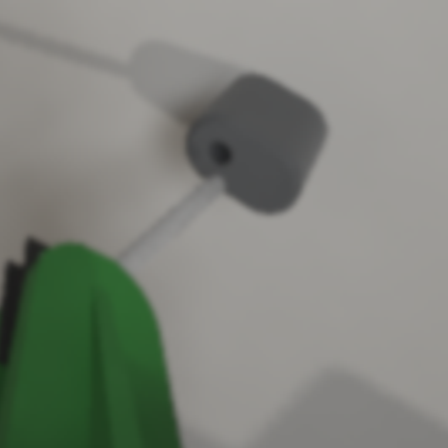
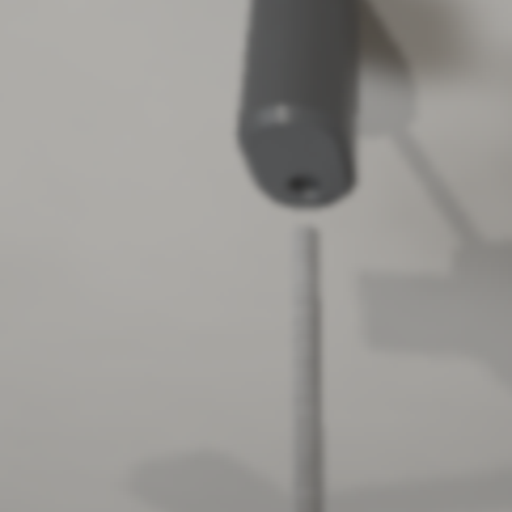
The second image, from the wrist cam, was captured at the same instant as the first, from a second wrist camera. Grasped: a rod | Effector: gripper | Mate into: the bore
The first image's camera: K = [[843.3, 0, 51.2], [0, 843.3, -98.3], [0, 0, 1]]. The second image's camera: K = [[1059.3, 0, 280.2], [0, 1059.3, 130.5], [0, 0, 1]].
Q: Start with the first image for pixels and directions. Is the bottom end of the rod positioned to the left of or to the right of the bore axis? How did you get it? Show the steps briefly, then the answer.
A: Tip at [216, 184], bore at [218, 154]
Gap along the axis ≈ 10.5 mm
Pushed straight in, it lands at [229, 166]
Its miss has a component of 10.9 px to the right
Scale that way ≈ 4.43 px/mm
Offset = 10.9 / 4.43 = 2.5 mm
So: right
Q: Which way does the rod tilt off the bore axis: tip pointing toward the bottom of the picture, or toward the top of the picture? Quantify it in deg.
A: 1 degree down
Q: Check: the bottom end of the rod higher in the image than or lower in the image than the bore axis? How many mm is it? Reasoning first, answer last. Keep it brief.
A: Tip at [216, 184], bore at [218, 154]
Gap along the axis ≈ 10.5 mm
Pushed straight in, it lands at [229, 166]
Its miss has a component of 10.3 px toward the bottom of the picture
Scale that way ≈ 4.27 px/mm
Offset = 10.3 / 4.27 = 2.4 mm
So: 2.4 mm lower
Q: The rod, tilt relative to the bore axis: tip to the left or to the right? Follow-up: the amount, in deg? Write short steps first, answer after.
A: Tip at [216, 184]
30 mm back along its center line: [153, 241]
If it were straight, that would be at [169, 247]
The difference has a component of 17.4 px to the left
At about 5.32 px/mm, that's 17.4 / 5.32 = 3.3 mm
Its tail end leans asin(3.3 / 30) = 6° that way, so its tip points to the right
So: 6 degrees right
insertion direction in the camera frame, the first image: [0.45, -0.09, 0.89]
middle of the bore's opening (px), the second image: [305, 186]
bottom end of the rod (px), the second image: [305, 231]
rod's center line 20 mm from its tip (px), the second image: [306, 357]
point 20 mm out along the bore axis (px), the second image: [299, 296]
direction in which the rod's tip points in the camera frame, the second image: [0.00, -0.85, 0.52]
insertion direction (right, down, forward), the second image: [0.06, -0.80, 0.60]
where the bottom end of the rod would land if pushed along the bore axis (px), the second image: [308, 174]
